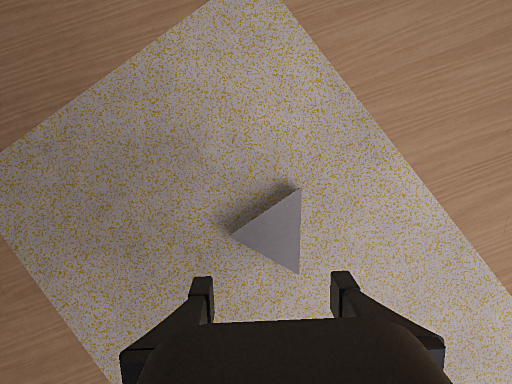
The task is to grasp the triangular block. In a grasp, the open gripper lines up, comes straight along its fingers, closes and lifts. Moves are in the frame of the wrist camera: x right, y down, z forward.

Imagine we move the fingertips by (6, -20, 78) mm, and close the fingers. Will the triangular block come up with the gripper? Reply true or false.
false

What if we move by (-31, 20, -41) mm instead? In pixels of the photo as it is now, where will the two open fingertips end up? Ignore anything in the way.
(116, 381) and (269, 374)

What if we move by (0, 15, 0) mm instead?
(213, 327) and (329, 321)

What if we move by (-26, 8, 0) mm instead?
(161, 312) and (277, 307)

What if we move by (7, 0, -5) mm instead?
(227, 298) and (347, 293)

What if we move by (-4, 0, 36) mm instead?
(214, 277) and (310, 273)

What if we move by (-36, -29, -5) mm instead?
(136, 237) and (256, 233)

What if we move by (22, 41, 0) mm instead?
(258, 379) and (373, 374)

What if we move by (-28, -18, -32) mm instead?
(133, 273) and (276, 267)
